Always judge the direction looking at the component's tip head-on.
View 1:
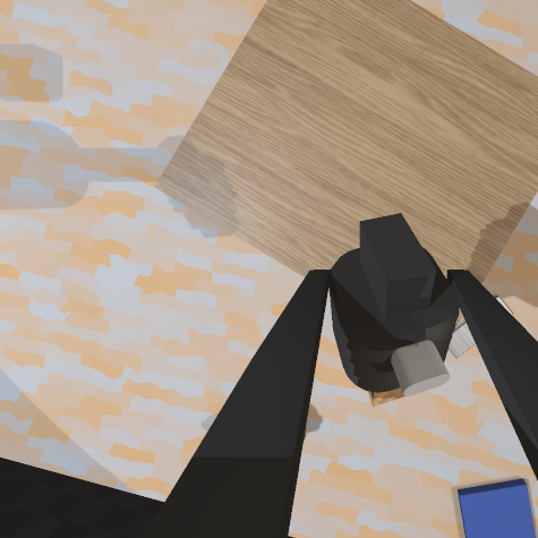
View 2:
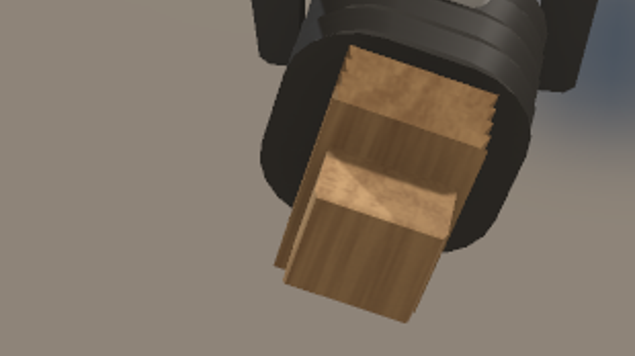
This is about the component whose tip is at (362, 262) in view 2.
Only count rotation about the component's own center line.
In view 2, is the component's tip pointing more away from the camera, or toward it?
toward
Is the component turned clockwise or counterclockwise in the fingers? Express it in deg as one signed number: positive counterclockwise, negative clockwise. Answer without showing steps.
-17
